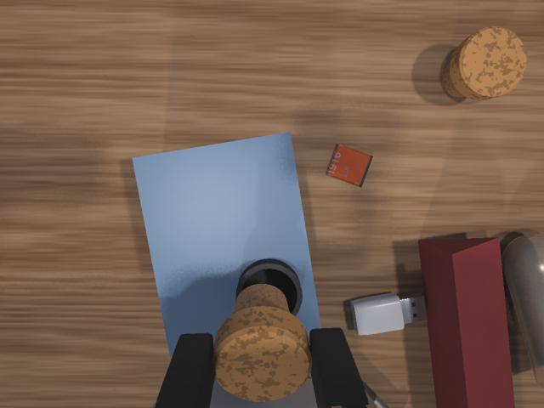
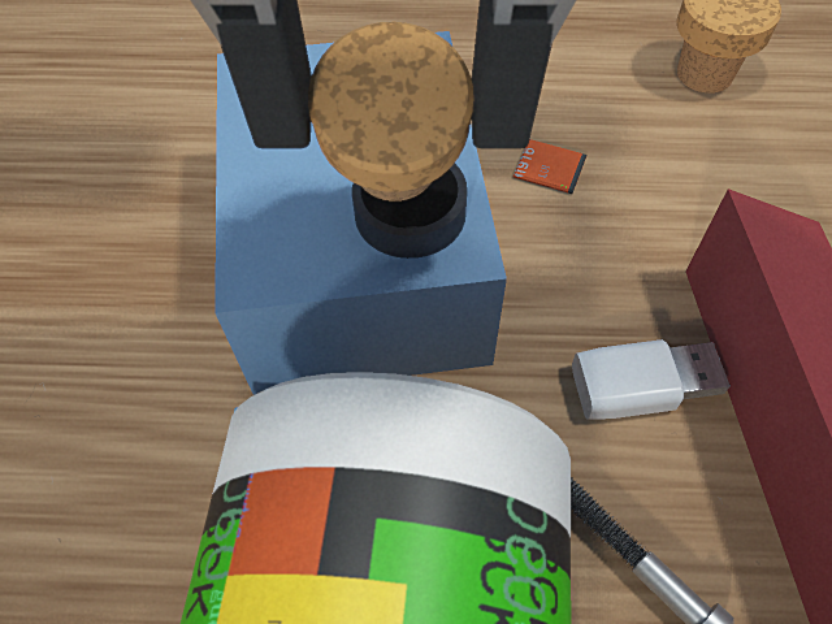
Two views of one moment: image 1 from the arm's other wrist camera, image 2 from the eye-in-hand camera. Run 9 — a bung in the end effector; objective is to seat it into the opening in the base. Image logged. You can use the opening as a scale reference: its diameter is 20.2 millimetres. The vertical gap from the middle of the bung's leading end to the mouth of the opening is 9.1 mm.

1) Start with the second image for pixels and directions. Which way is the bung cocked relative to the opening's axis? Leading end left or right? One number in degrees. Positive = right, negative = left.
0

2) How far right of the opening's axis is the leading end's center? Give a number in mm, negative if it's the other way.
-2.6

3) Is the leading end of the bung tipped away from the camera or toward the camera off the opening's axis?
Away

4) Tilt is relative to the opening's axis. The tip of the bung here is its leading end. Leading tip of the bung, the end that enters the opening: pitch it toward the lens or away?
Toward the lens
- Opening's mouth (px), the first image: [269, 296]
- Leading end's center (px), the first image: [261, 305]
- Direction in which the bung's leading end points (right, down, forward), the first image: [-0.03, -0.39, 0.92]
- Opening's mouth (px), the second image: [409, 189]
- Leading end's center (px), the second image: [395, 159]
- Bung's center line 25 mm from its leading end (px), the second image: [390, 97]
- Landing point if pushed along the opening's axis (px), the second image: [396, 189]
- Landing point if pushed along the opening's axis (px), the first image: [261, 296]

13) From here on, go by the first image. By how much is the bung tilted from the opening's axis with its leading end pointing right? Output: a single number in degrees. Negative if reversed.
-2
